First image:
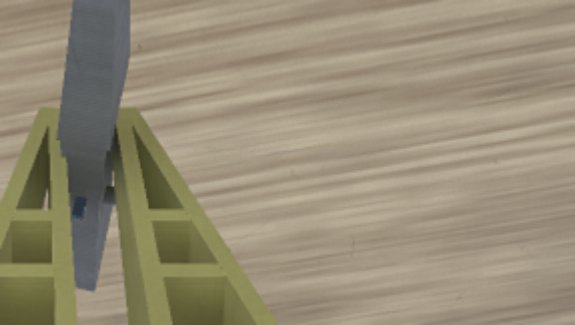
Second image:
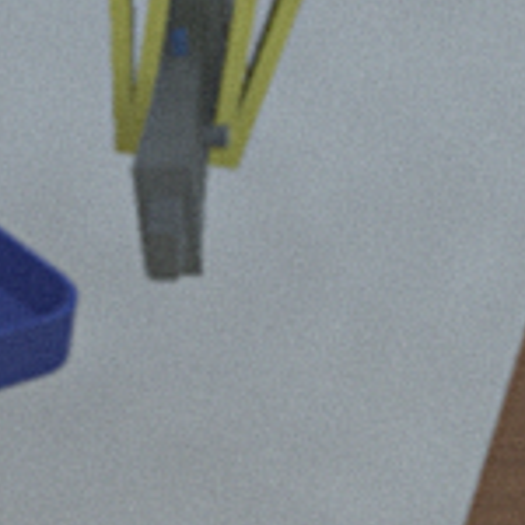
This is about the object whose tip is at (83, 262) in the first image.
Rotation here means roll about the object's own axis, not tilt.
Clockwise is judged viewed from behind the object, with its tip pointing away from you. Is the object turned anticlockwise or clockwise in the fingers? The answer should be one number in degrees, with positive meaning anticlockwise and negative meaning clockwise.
-14
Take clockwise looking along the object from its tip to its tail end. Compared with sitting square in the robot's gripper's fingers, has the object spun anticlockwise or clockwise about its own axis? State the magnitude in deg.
anticlockwise, 14°
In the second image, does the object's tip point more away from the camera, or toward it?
toward
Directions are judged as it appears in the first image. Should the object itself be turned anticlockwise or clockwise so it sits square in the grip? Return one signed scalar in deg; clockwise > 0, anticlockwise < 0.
-14
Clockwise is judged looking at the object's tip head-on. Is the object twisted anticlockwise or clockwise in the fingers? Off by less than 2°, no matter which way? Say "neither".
anticlockwise
